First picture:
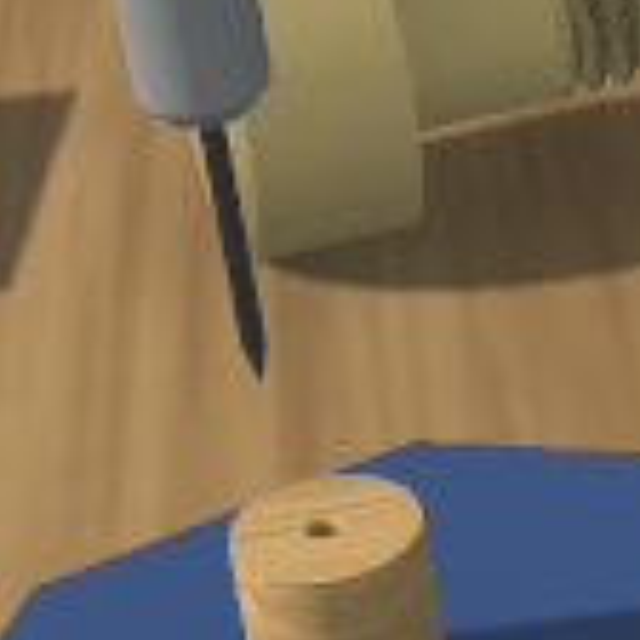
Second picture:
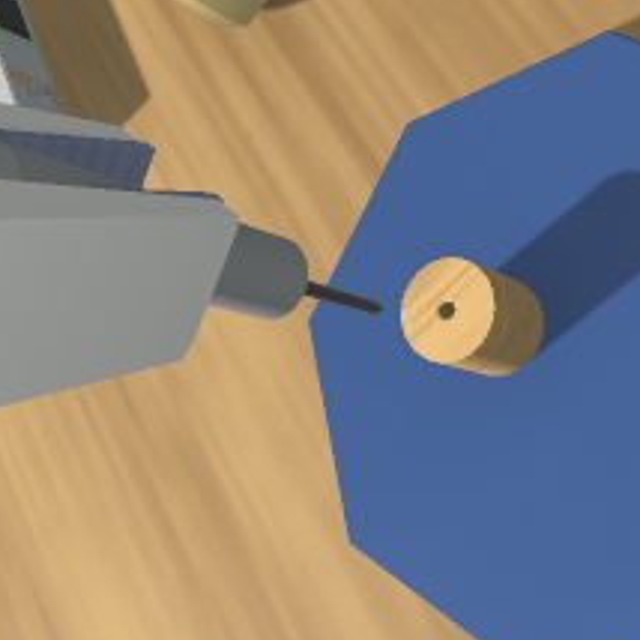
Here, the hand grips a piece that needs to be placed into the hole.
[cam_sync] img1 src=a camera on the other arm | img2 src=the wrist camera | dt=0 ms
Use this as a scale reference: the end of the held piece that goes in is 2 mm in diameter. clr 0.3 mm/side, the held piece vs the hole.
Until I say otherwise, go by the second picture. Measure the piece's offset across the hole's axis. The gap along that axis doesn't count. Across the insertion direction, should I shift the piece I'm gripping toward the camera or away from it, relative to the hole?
I should shift it toward the camera.
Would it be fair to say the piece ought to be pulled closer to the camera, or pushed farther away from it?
pulled
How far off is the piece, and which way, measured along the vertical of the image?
2.7 mm toward the bottom
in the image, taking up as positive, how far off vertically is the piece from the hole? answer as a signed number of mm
-2.7 mm
